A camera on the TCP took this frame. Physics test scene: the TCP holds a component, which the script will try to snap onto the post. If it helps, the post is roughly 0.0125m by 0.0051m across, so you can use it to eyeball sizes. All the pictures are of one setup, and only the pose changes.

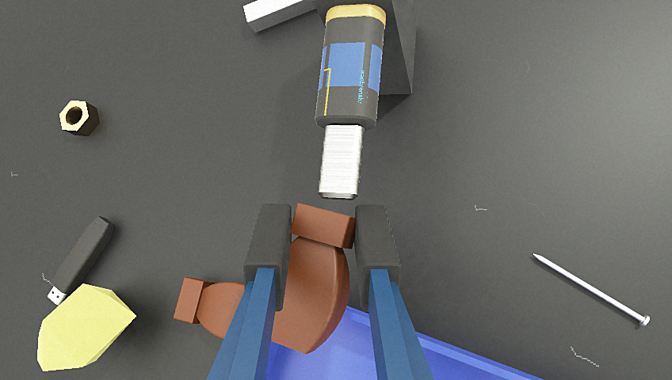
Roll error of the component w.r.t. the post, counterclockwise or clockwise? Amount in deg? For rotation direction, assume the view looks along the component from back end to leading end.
Counterclockwise, 4.7°
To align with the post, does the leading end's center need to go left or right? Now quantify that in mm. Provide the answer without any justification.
Right, 2.2 mm
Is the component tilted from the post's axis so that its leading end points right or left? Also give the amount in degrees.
Right, 8.9°
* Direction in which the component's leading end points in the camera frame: [0.26, -0.96, 0.06]

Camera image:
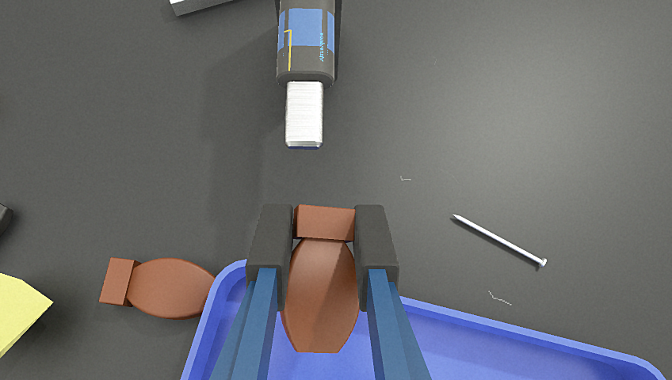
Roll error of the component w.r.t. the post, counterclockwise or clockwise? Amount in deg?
Clockwise, 11.1°
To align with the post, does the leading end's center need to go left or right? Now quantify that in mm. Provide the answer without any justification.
Left, 6.9 mm
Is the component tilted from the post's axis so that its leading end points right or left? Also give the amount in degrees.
Right, 2.7°
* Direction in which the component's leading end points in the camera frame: [0.06, -0.98, 0.19]

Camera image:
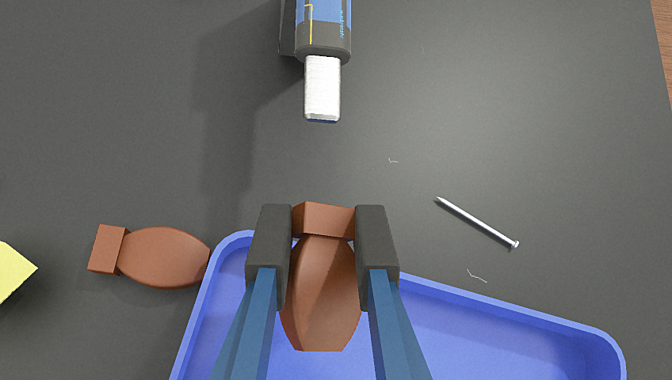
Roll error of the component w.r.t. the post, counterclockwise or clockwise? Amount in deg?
Clockwise, 17.8°
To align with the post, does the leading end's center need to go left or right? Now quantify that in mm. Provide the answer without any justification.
Left, 1.3 mm
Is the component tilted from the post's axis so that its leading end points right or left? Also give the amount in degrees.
Right, 1.7°
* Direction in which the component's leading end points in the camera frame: [0.04, -0.96, 0.27]

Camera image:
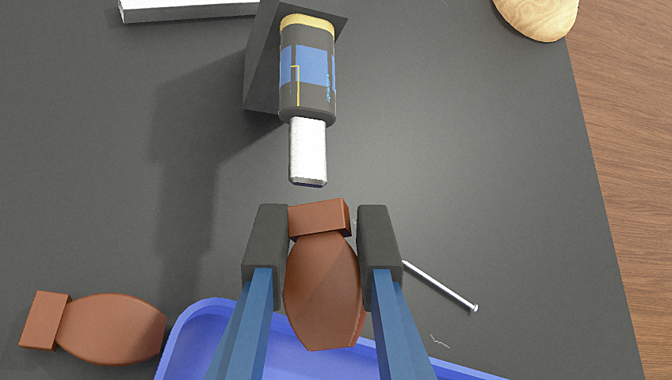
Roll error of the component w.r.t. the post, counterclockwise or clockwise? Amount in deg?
Counterclockwise, 33.1°
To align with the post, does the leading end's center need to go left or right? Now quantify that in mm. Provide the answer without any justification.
Left, 3.1 mm
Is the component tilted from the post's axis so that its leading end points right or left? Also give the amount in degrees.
Left, 4.4°
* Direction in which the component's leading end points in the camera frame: [-0.10, -0.93, 0.36]

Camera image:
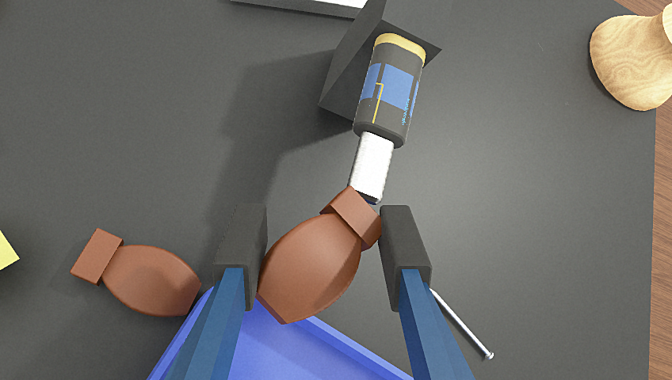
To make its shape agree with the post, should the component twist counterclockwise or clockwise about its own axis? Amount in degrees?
Counterclockwise, 0.3°
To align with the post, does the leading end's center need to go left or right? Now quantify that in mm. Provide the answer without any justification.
Left, 1.1 mm
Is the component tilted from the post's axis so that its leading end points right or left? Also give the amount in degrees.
Right, 26.0°
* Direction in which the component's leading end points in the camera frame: [0.64, -0.62, 0.45]

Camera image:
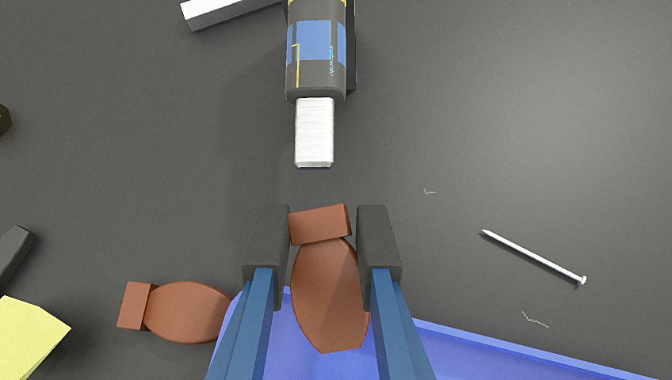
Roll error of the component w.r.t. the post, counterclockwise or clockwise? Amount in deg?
Counterclockwise, 5.7°
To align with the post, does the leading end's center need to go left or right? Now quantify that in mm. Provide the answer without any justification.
Left, 1.2 mm
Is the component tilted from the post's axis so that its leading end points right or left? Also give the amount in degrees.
Left, 11.2°
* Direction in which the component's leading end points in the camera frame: [-0.18, -0.98, 0.12]
